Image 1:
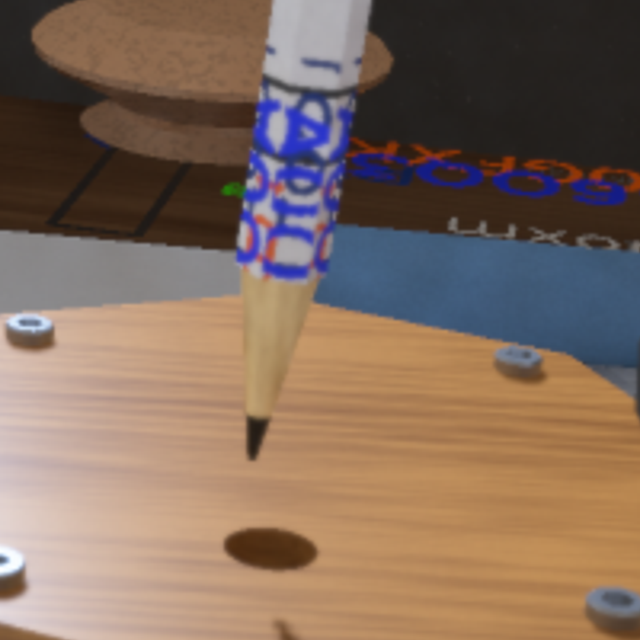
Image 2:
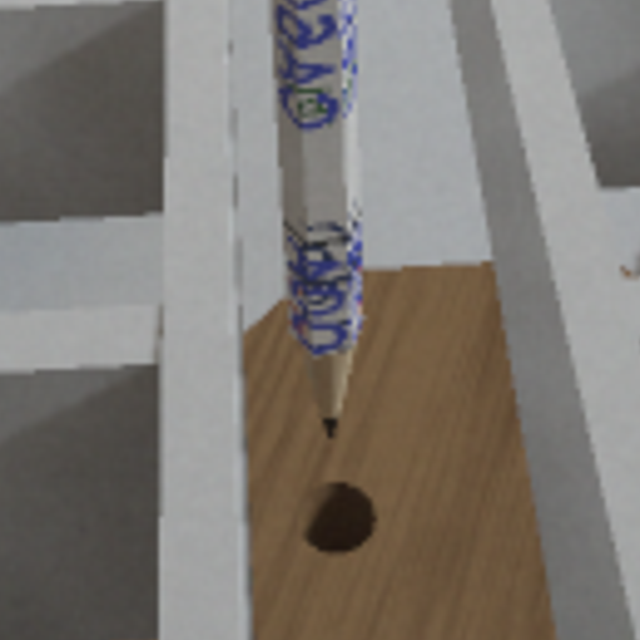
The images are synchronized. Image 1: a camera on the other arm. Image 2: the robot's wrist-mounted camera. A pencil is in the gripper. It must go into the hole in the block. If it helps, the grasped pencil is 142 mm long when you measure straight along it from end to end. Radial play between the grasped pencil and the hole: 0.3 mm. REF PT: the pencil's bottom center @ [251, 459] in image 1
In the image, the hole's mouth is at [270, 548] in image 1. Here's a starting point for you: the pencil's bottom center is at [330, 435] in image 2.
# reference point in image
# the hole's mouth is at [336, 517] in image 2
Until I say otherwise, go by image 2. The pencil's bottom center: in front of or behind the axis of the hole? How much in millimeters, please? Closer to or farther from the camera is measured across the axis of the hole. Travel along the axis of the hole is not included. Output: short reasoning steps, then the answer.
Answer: Image 2: bottom at [330, 435], hole at [336, 517]
Image 1: bottom at [251, 459], hole at [270, 548]
Let g be the gap along the axis, d the offset away from image 2's camera, and s the offset to the right in image 2
s ≈ -0.1 mm
In image 2 it looks 7.4 mm out along the axis: 0.61 g + 0.8 d = 7.4
In image 1 it looks 7.3 mm out along the axis: 0.9 g - 0.2 d + 0.4 s = 7.3
Solving: g = 8.7 mm, d = 2.6 mm
So: 2.6 mm behind

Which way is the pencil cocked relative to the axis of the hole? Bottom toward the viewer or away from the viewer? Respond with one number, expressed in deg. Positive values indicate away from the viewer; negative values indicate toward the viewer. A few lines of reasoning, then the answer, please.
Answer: Bottom at [330, 435]
50 mm back along its center line: [315, 79]
If it were straight, that would be at [307, 54]
The difference has a component of 24.4 px toward the viewer
At about 7.49 px/mm, that's 24.4 / 7.49 = 3.3 mm
Its tail end leans asin(3.3 / 50) = 4° that way, so its bottom points away from the viewer
So: 4

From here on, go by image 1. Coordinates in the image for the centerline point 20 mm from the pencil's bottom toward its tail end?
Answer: [286, 233]

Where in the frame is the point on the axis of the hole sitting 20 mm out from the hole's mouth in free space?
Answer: [292, 333]

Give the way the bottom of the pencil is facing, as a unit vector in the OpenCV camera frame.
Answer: [-0.12, 0.93, 0.36]

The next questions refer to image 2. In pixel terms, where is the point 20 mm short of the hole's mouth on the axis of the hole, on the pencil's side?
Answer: [328, 379]

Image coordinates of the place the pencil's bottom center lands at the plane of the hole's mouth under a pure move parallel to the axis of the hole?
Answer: [334, 494]

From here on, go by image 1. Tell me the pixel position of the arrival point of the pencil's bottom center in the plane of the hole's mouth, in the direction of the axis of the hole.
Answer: [243, 552]

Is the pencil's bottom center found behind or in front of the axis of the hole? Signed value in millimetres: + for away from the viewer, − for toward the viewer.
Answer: -1.2
